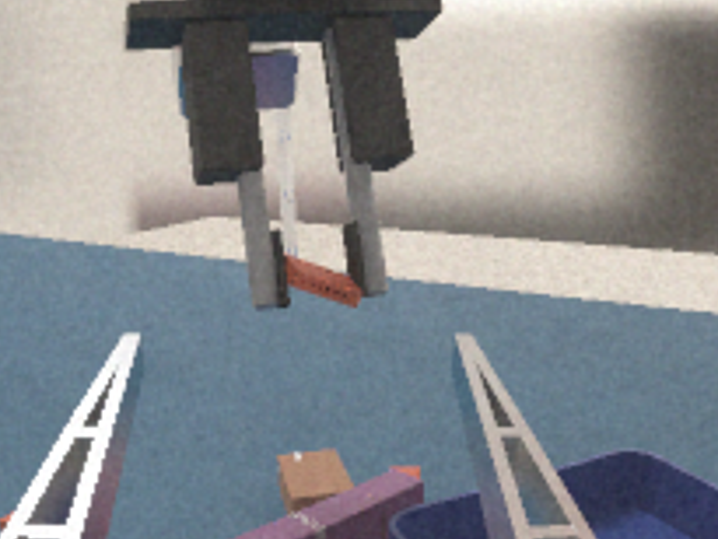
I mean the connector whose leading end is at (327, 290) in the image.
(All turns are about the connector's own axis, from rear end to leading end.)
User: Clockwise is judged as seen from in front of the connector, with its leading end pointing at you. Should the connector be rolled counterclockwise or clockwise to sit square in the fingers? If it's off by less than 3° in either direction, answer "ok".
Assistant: Counterclockwise
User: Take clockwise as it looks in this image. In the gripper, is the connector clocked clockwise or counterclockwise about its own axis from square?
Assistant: Clockwise
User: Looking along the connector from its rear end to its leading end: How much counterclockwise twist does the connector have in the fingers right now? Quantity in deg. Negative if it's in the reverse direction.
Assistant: 25
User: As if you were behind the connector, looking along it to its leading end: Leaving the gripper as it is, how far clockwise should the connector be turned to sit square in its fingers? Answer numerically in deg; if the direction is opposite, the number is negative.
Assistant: 25
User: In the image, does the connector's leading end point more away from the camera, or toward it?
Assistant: Toward
